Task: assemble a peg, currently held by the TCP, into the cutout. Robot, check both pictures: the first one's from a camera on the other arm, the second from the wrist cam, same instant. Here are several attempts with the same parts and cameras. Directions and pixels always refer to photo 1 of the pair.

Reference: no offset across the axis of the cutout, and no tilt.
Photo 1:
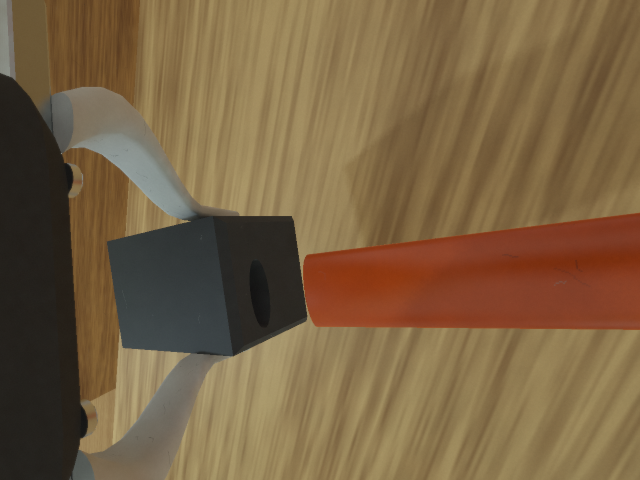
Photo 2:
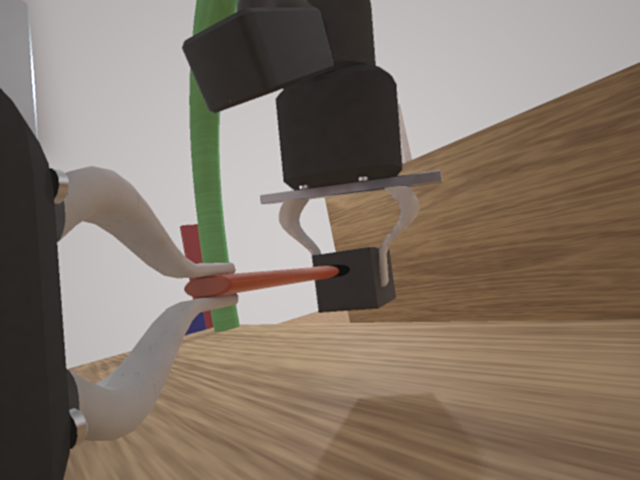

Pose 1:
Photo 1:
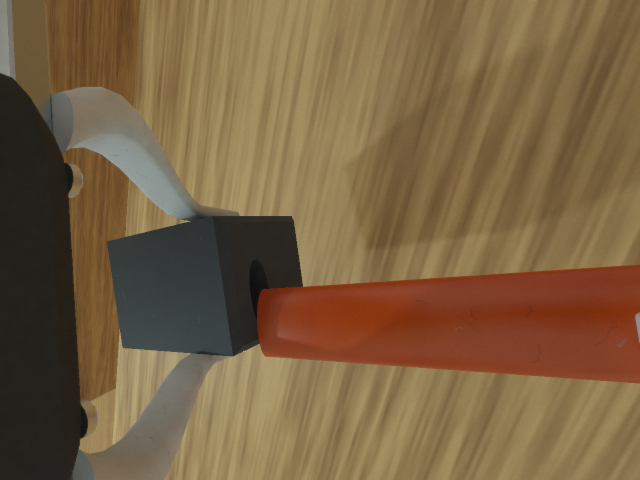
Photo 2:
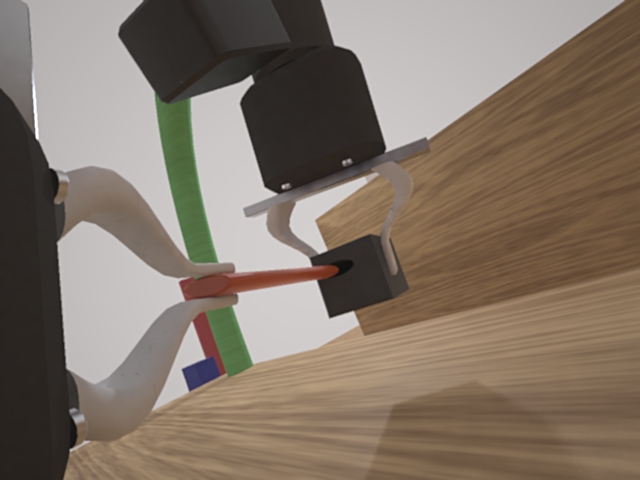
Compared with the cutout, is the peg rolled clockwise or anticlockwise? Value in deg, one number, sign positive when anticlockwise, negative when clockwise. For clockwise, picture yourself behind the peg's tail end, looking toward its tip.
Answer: -8
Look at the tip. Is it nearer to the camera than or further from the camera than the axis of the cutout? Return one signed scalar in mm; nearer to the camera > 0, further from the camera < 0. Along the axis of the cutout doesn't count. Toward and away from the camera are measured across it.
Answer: -1.0
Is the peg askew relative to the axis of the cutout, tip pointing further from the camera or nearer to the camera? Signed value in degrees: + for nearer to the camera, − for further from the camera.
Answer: 0
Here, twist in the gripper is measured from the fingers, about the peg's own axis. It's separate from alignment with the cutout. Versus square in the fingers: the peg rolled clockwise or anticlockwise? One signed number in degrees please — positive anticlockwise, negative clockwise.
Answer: +5
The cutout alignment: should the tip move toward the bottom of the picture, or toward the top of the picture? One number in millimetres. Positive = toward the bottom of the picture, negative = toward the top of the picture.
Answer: -7.8
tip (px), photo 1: (263, 322)
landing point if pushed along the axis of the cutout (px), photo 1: (262, 322)

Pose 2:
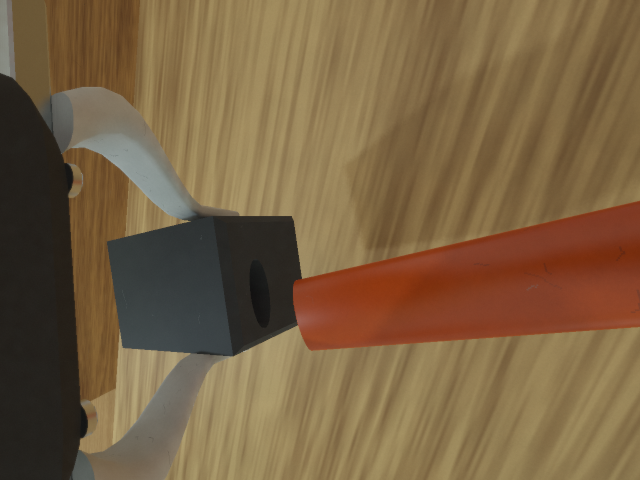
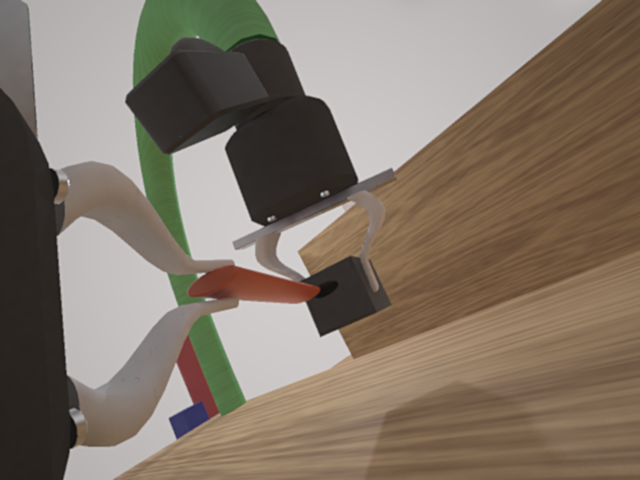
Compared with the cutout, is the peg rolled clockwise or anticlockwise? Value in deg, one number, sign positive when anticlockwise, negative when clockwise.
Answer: -1
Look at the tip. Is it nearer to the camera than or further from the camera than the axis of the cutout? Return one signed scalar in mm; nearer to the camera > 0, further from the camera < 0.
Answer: -1.0
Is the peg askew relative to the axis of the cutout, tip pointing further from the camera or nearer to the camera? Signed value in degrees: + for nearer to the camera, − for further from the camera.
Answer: -4
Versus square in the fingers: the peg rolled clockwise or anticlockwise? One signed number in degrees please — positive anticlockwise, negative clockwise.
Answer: +17
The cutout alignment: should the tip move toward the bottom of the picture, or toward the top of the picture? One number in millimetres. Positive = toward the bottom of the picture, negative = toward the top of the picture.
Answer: -6.0
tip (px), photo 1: (302, 315)
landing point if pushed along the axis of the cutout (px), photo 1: (262, 315)

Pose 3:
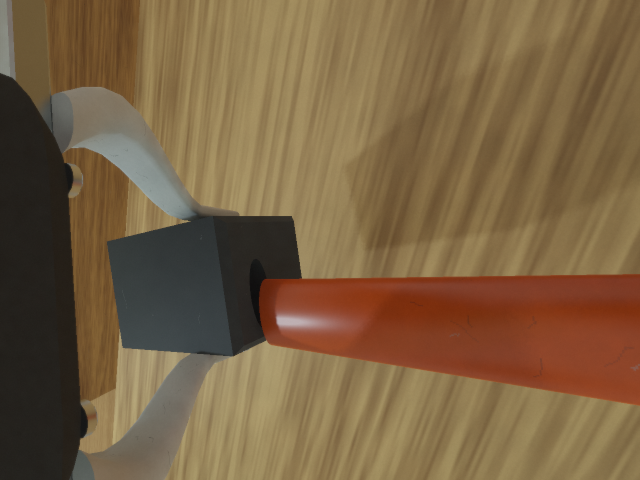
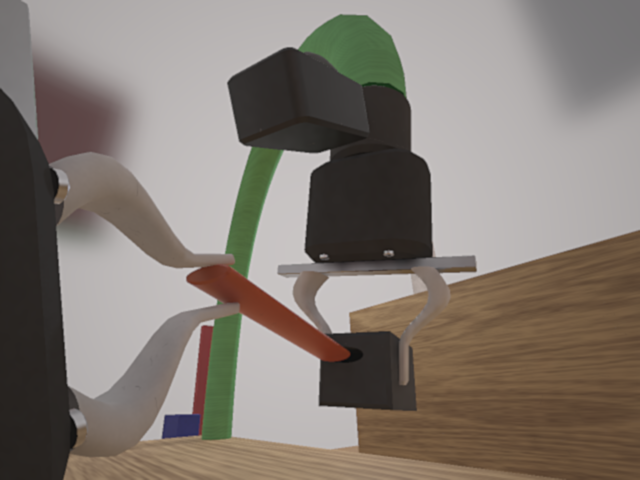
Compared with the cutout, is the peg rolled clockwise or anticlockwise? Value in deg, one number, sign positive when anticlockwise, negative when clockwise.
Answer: 0
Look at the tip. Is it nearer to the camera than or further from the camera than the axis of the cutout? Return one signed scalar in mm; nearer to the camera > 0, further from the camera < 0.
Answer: -1.1
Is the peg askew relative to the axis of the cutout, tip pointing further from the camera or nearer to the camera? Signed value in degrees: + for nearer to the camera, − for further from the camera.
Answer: -7
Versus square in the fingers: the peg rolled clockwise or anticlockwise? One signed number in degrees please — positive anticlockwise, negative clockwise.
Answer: +1
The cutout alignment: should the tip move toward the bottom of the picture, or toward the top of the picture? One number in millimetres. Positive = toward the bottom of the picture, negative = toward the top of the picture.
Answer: -5.0
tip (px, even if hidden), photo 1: (267, 312)
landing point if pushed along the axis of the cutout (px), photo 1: (263, 312)

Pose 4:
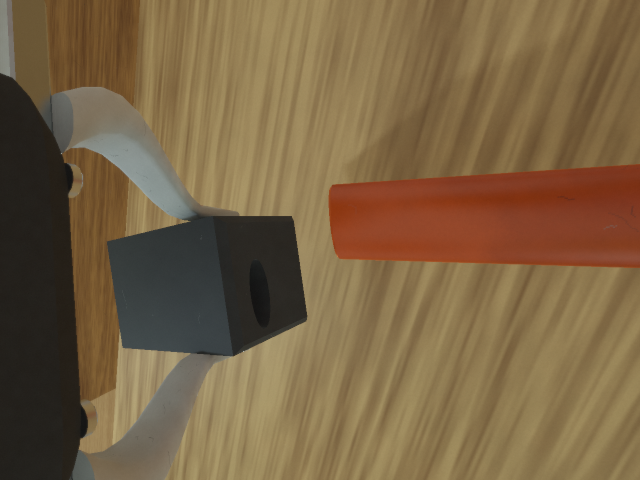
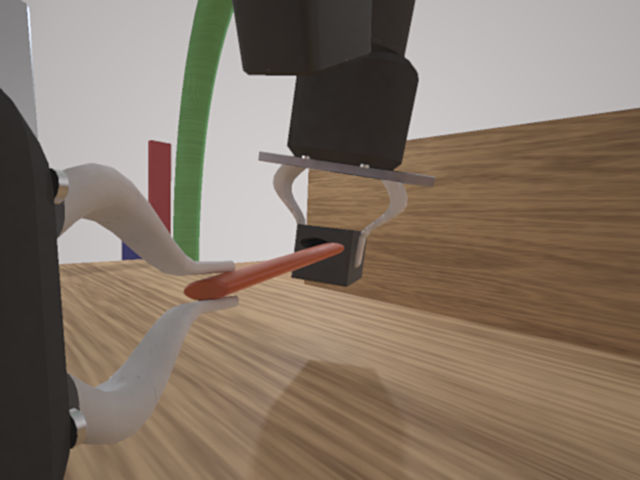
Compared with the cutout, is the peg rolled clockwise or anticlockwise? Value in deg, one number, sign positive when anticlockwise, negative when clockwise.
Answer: +15
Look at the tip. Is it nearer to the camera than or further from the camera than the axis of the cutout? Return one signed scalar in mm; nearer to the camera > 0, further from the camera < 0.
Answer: 0.0
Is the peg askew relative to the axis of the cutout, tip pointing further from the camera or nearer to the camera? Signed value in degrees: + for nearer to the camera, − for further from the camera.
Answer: +8
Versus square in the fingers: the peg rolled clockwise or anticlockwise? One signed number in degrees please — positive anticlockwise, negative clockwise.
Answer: -1
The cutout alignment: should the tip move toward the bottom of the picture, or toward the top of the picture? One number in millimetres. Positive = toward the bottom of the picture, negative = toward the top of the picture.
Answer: +15.4
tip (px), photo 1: (333, 223)
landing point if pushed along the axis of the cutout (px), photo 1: (253, 237)

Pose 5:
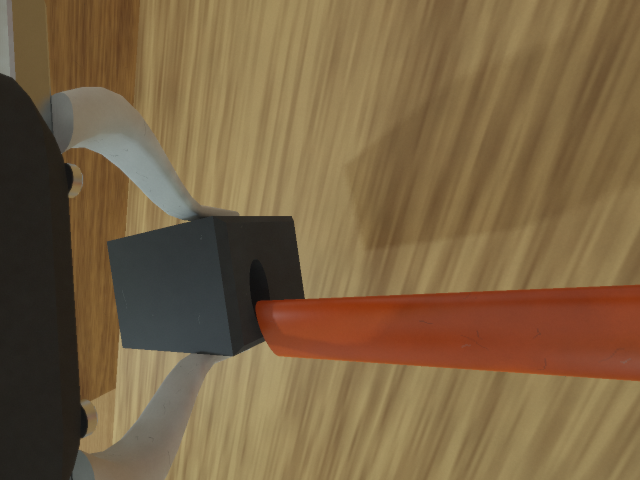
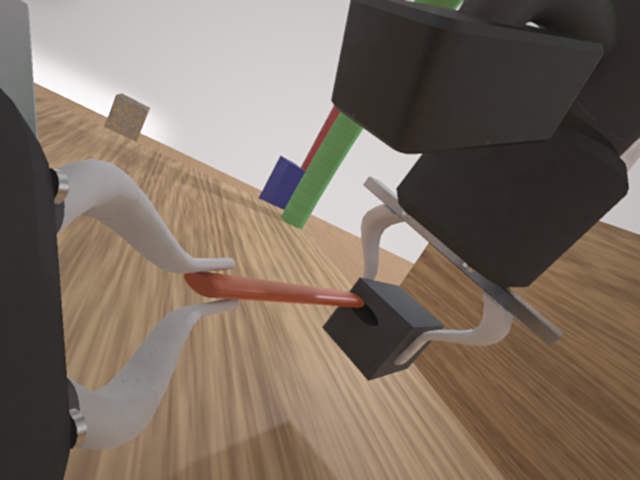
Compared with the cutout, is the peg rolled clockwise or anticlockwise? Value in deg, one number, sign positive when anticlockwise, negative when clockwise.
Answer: +22
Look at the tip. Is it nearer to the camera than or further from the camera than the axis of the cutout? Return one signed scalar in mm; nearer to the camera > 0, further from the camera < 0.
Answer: -2.4
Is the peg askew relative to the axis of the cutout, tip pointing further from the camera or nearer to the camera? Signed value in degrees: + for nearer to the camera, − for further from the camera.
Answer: 0
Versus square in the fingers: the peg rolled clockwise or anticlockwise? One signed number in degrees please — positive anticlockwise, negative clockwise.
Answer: -22
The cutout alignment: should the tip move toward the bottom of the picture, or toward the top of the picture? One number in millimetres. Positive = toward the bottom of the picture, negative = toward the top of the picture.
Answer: -9.6
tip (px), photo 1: (267, 329)
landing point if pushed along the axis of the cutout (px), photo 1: (265, 329)
